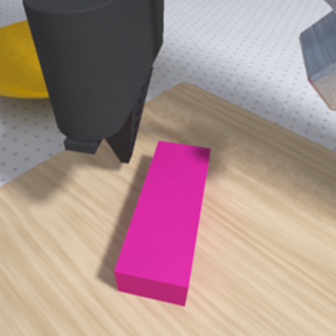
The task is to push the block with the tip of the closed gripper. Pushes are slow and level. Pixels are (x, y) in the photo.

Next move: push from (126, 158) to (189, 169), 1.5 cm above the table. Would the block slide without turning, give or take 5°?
No
